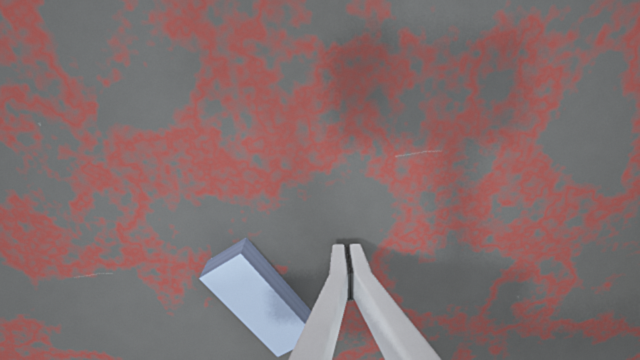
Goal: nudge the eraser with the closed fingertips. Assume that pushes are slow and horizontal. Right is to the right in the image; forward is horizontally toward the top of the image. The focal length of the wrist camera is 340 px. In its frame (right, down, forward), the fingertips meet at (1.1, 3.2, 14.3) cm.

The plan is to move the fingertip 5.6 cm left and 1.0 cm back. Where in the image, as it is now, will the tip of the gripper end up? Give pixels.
(216, 275)

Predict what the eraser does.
It slides, and turns counterclockwise by about 40° (seen from above).
